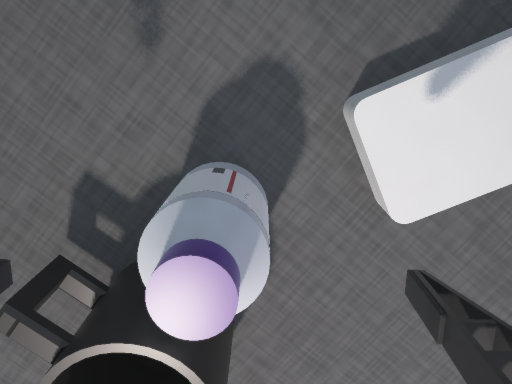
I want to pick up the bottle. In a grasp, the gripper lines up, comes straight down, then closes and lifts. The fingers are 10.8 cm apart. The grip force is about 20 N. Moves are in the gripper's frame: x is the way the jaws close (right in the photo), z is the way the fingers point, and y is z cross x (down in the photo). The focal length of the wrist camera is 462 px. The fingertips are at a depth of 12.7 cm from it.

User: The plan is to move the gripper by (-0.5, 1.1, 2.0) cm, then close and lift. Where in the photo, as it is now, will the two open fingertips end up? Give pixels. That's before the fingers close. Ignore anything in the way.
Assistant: (33, 276) and (368, 285)

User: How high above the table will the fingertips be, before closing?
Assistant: 8.6 cm

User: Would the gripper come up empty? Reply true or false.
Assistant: false
